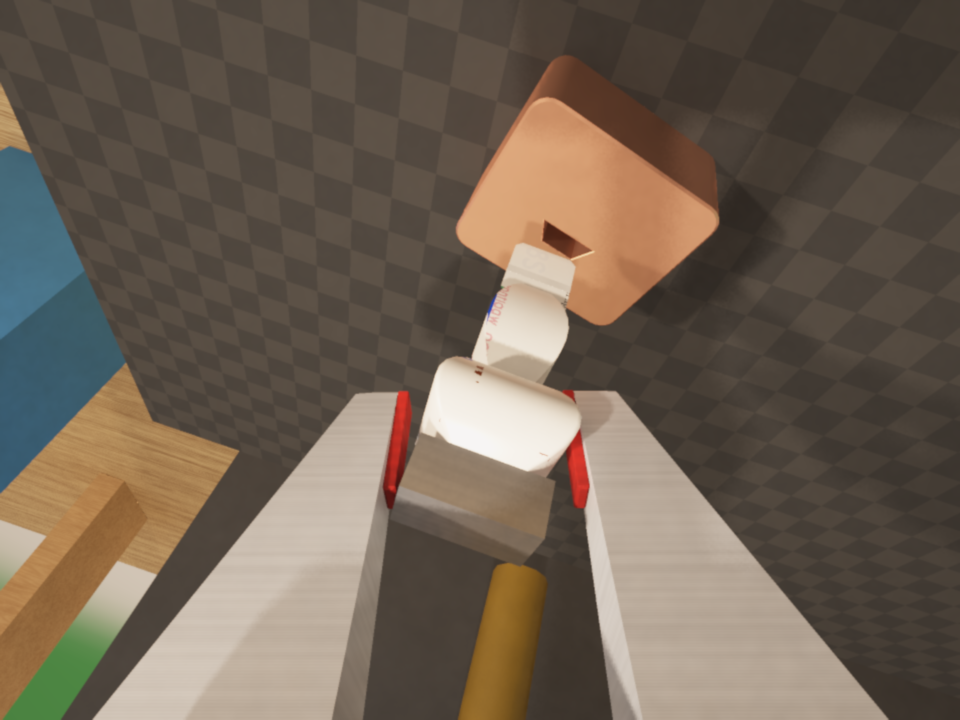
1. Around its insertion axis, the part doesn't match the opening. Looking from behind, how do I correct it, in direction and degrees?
Clockwise by 14°
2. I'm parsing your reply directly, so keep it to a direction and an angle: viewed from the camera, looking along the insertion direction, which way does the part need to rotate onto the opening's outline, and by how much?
clockwise 14°
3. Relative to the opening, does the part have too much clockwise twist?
No.
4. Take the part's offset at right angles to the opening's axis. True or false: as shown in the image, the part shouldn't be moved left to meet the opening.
True
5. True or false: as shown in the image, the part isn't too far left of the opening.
False
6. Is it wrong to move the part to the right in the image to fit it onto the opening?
No
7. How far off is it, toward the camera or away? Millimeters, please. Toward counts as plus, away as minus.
+14.3 mm
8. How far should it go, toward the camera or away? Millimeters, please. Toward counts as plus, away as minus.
-14.3 mm
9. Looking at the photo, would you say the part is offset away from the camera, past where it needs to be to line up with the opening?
No
